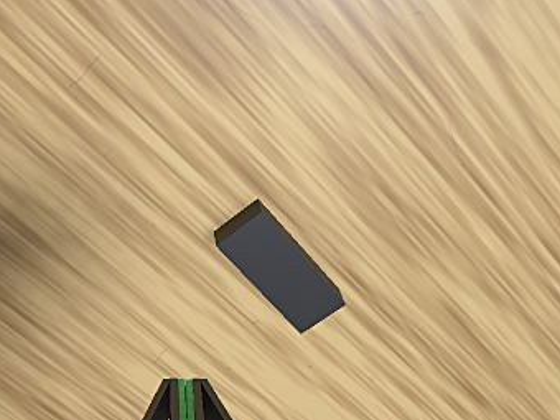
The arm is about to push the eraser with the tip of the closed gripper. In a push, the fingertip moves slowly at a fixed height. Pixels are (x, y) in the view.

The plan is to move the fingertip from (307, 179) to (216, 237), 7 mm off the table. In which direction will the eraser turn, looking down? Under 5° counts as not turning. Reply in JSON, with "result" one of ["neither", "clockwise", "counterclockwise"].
{"result": "counterclockwise"}
